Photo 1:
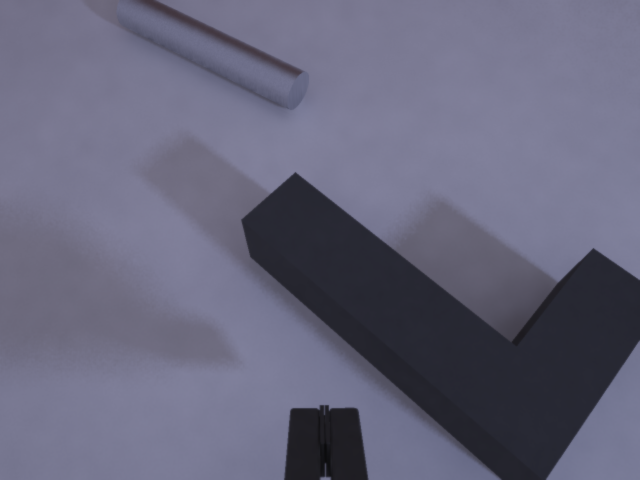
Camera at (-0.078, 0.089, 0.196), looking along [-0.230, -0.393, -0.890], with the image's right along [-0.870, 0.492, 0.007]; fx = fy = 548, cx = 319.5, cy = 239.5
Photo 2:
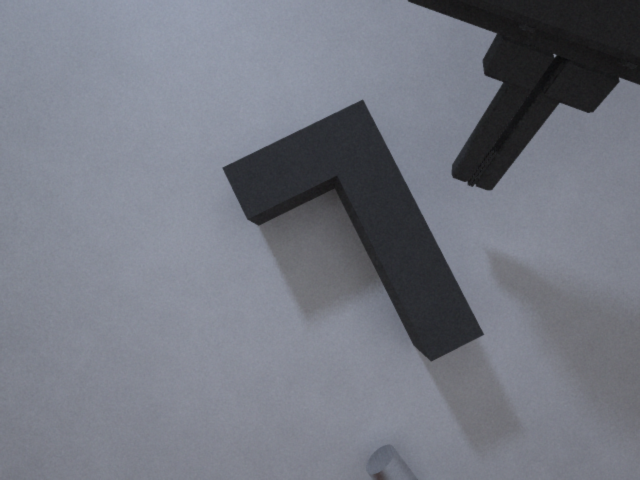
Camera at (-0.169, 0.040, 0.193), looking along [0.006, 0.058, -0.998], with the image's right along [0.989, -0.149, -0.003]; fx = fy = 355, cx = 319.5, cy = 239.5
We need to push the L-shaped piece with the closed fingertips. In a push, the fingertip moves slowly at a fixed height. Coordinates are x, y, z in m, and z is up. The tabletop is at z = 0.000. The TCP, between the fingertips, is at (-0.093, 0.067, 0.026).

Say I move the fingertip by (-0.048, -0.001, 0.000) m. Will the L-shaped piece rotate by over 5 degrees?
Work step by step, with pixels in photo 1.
The push goes from (324, 420) to (453, 341).
In photo 1, it goes mostly right.
The center of mass is at (445, 325). Projected to the push's height, it's at (452, 315).
The push's line passes below the center of mass.
Pushing right, below the center of mass, turns it counterclockwise.
Answer: Yes.
